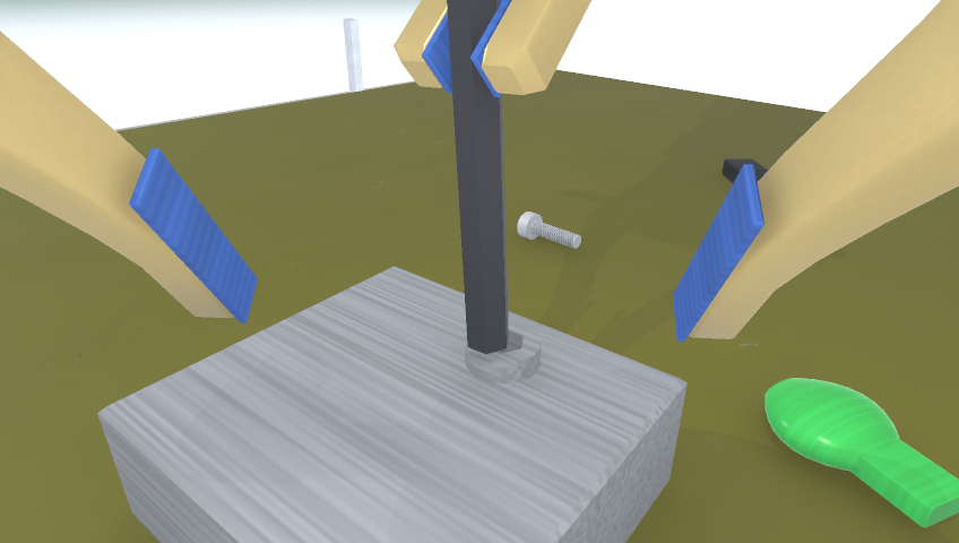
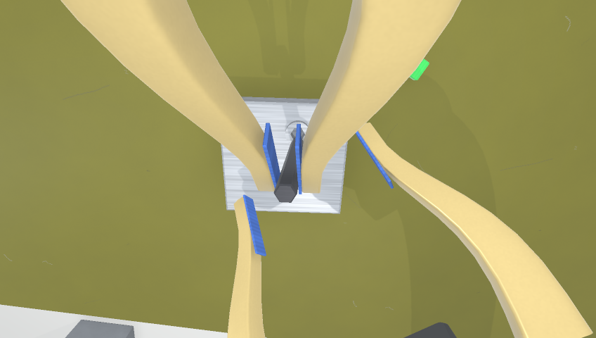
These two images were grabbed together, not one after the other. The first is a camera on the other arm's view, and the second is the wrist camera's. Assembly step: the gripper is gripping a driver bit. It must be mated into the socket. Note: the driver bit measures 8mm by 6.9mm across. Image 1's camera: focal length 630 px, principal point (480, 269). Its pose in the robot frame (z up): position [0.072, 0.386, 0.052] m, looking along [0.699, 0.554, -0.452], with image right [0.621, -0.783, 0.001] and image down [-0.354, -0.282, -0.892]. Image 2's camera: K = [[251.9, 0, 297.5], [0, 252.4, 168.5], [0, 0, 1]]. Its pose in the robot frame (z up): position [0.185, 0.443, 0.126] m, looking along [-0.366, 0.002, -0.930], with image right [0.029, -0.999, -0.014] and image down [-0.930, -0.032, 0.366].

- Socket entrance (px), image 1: (503, 340)
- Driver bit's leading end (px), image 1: (488, 343)
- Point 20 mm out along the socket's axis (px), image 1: (505, 242)
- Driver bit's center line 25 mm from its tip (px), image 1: (482, 211)
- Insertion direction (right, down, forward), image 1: [0.00, 0.89, 0.45]
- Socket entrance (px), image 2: (297, 134)
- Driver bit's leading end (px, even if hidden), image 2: (297, 143)
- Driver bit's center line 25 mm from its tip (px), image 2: (294, 157)
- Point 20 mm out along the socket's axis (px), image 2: (297, 144)
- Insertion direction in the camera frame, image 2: [0.01, -0.37, 0.93]
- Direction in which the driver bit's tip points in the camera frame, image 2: [0.07, -0.37, 0.93]
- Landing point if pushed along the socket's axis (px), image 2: (297, 142)
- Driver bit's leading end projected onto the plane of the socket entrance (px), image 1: (488, 352)

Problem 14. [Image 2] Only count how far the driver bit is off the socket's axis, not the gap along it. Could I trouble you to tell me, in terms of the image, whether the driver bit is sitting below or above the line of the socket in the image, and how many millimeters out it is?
Below, 4.6 mm

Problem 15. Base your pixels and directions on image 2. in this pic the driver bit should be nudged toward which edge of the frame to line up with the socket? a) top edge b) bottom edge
a

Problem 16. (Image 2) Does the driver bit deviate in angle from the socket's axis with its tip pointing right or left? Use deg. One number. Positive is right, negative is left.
3
